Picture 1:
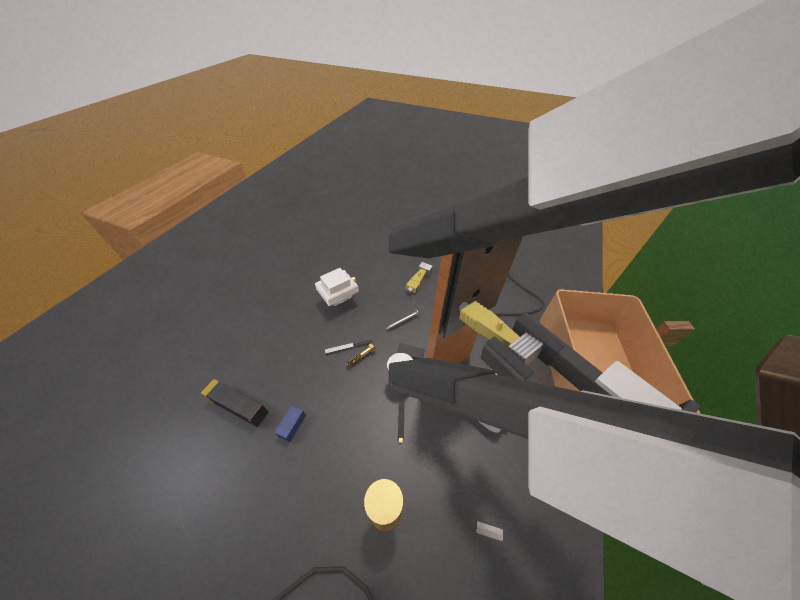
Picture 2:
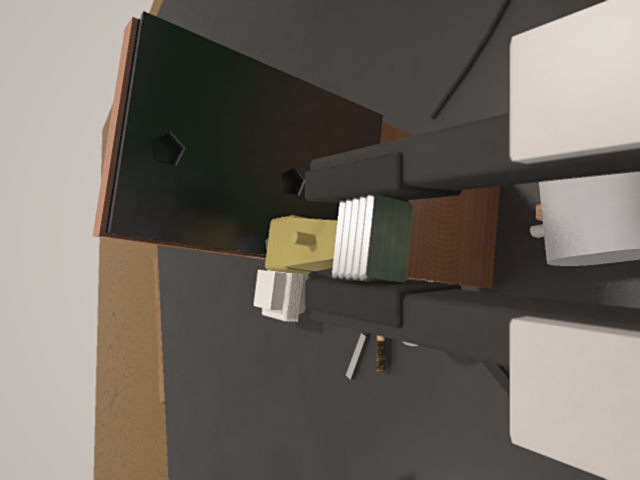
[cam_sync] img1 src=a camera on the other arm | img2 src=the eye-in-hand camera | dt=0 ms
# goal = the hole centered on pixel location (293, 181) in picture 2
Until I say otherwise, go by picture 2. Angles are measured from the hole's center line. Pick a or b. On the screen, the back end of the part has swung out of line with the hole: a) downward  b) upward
b
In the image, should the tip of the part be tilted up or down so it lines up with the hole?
up
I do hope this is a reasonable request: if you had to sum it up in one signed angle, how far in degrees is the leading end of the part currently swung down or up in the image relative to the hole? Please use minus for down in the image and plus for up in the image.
-3°
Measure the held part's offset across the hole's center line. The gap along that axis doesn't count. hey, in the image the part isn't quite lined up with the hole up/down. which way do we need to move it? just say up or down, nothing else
up
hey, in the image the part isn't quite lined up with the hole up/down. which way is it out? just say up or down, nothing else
down
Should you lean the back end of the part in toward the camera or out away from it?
away
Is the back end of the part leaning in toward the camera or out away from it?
toward
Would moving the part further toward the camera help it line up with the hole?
No
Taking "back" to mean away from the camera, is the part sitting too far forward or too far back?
too far forward
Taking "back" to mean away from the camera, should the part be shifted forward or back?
back
